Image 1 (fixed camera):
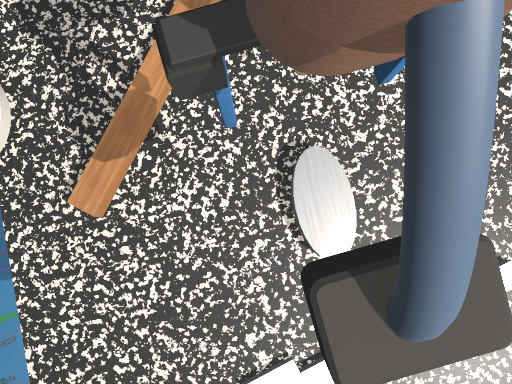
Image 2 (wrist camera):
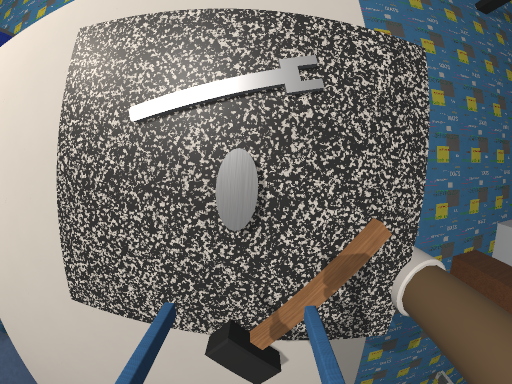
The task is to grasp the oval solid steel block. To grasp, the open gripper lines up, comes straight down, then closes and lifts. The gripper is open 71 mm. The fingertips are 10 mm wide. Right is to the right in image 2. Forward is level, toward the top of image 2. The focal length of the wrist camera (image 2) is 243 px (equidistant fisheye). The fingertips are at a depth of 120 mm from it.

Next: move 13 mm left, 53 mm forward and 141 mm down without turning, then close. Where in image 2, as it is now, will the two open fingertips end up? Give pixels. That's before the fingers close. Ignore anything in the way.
(202, 188) and (269, 188)

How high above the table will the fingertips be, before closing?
8 mm

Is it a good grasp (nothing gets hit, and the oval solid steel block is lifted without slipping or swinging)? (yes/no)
yes

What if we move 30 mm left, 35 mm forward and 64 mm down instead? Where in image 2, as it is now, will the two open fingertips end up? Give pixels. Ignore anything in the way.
(161, 221) and (251, 223)

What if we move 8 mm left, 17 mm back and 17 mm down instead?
(175, 314) and (284, 318)

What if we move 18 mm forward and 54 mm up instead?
(127, 348) and (335, 358)

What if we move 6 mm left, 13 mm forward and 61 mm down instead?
(190, 250) and (282, 251)
